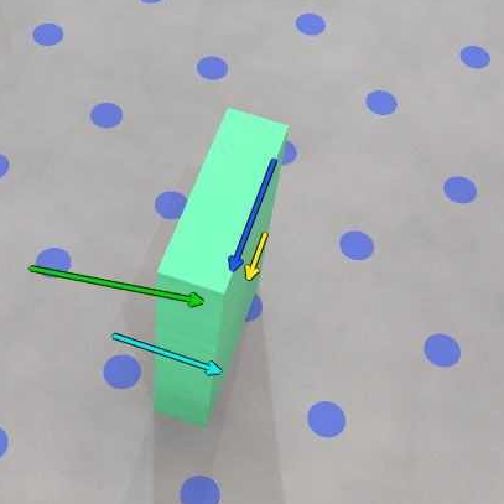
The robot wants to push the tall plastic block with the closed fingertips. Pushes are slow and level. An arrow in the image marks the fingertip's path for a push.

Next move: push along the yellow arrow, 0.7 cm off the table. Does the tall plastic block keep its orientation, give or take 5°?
Yes.
